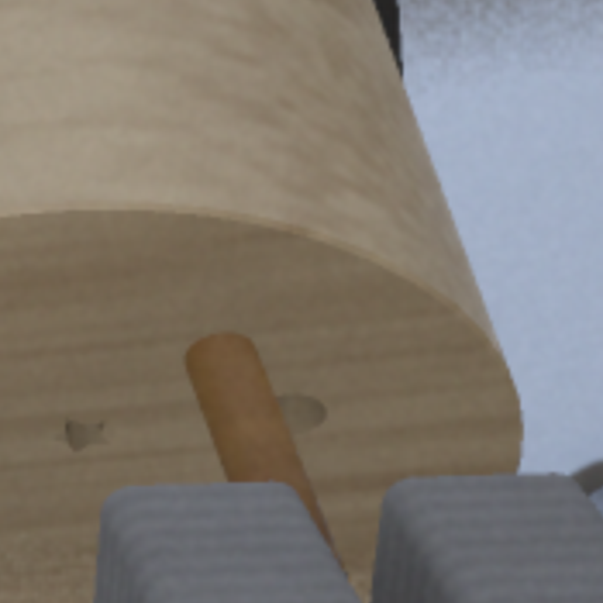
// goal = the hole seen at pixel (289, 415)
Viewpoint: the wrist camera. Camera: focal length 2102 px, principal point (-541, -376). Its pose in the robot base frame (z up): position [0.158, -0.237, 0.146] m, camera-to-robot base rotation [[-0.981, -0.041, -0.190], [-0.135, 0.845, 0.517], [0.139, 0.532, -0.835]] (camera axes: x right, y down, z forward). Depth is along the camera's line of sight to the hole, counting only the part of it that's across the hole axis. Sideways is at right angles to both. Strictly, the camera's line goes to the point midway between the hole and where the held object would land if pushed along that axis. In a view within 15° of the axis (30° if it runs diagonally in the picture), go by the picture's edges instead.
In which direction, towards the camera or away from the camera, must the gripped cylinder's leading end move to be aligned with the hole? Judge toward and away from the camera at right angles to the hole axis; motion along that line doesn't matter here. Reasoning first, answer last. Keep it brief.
Leading end at (219, 355), hole at (289, 415)
Gap along the axis ≈ 4.8 mm
Pushed straight in, it lands at (202, 286)
Its miss has a component of 140.7 px towards the camera
Scale that way ≈ 9.85 px/mm
Offset = 140.7 / 9.85 = 14.3 mm
So: Away

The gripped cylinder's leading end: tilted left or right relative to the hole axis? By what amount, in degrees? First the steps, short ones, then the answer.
Leading end at (219, 355)
10 mm back along its center line: (279, 511)
If it were straight, that would be at (258, 516)
The difference has a component of 21.7 px right
At about 19.28 px/mm, that's 21.7 / 19.28 = 1.1 mm
Its rear end leans asin(1.1 / 10) = 6° that way, so its leading end points left
So: 6° left

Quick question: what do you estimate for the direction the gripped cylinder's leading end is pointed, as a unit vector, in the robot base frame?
[-0.11, -0.03, -0.99]

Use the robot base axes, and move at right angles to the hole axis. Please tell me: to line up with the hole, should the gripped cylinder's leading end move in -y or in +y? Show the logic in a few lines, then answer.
Move right ≈ 3.1 mm, along [-0.86, -0.47, 0.22]
Move away from the camera ≈ 14.3 mm, along [-0.48, 0.88, 0.01]
y: 3.1 × -0.47 + 14.3 × 0.88 = 11.1 mm
So: +y

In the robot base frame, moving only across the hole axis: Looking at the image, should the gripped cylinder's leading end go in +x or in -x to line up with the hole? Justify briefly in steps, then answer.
Move right ≈ 3.1 mm, along [-0.86, -0.47, 0.22]
Move away from the camera ≈ 14.3 mm, along [-0.48, 0.88, 0.01]
x: 3.1 × -0.86 + 14.3 × -0.48 = -9.5 mm
So: -x

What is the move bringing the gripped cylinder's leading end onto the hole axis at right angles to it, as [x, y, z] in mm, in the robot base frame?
[-9.4, 11.1, 0.9]

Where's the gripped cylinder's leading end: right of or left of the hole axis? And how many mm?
3.1 mm left
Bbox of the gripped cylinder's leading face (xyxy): [183, 332, 255, 378]
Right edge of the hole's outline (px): (326, 410)
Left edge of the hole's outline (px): (253, 420)
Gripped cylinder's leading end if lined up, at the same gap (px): (308, 484)
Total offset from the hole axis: 14.6 mm
